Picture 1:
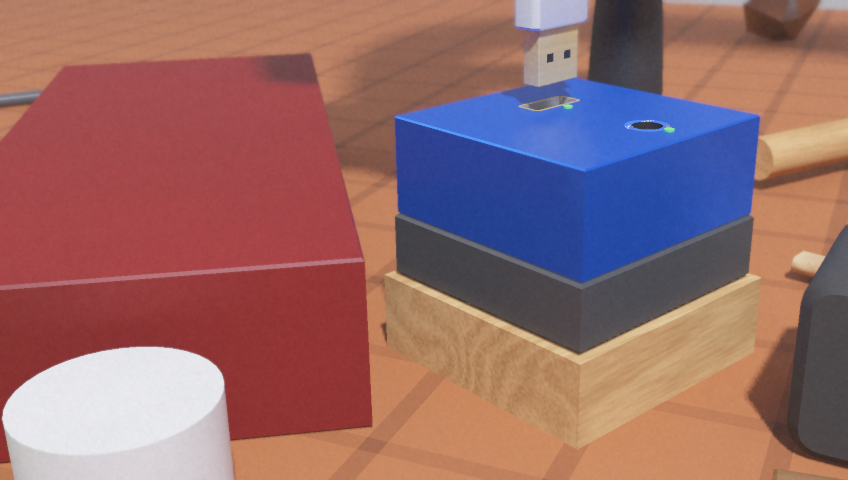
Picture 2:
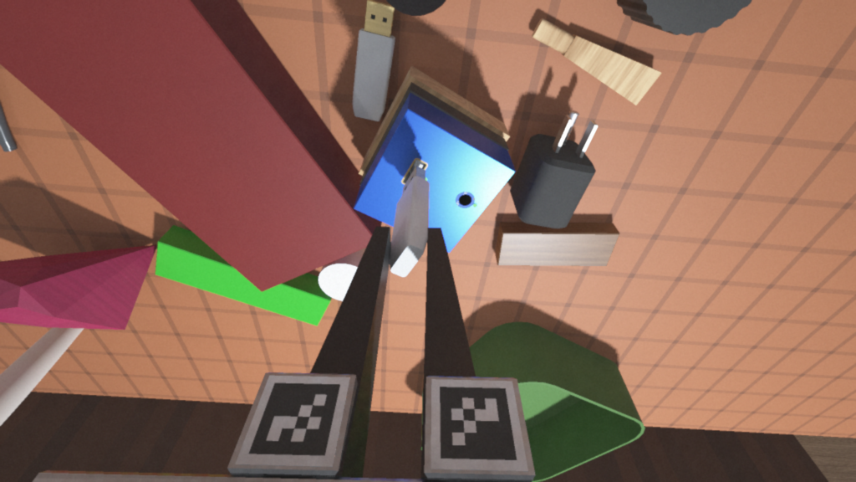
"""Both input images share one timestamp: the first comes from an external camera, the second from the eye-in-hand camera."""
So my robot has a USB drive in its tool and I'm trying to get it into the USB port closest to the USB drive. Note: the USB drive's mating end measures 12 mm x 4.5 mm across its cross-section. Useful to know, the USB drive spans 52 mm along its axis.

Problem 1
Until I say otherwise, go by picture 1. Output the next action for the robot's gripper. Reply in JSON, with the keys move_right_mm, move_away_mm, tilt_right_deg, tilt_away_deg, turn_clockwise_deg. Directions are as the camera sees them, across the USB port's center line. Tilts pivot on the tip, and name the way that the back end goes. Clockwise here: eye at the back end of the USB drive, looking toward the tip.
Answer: {"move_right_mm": -0.1, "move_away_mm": 0.0, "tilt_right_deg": 0, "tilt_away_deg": 0, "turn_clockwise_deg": 0}
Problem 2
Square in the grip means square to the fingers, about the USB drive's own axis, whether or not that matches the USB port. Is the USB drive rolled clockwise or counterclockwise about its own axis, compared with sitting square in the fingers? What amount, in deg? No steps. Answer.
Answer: 29° clockwise
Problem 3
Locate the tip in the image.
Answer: (550, 81)
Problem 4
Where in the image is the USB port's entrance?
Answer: (549, 103)
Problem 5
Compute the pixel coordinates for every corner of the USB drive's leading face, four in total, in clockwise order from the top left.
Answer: (523, 84), (561, 74), (577, 77), (538, 87)
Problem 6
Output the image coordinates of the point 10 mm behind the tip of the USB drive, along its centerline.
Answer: (551, 34)
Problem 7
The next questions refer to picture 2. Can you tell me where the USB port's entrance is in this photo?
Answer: (414, 173)
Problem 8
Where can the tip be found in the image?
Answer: (414, 178)
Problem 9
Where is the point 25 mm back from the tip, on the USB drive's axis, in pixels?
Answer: (411, 212)
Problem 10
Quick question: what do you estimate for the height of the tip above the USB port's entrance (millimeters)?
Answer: 4.9
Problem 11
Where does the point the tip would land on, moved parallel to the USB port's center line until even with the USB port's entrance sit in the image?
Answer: (414, 173)
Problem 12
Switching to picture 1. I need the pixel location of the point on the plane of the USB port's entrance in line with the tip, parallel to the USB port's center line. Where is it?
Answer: (550, 103)
